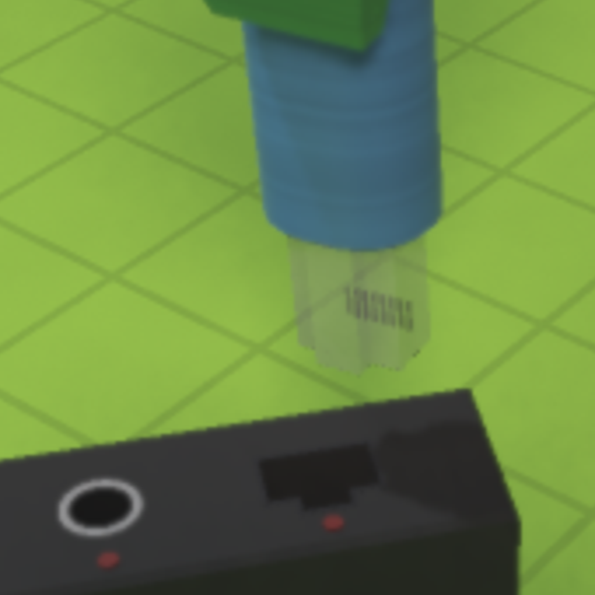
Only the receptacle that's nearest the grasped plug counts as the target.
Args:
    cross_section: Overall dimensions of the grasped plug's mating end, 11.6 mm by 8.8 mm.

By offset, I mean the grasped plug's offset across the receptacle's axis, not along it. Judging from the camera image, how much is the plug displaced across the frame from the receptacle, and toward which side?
5.8 mm toward the right
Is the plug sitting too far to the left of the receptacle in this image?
No
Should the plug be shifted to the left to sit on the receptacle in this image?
Yes
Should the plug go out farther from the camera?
No
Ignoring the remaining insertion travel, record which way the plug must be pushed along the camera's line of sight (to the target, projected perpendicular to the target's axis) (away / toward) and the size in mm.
Toward, 2.6 mm
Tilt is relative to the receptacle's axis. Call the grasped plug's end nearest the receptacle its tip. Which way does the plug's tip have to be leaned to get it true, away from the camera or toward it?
Away
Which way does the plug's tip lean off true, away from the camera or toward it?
Toward
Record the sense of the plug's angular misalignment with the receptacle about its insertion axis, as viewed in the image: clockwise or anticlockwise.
clockwise
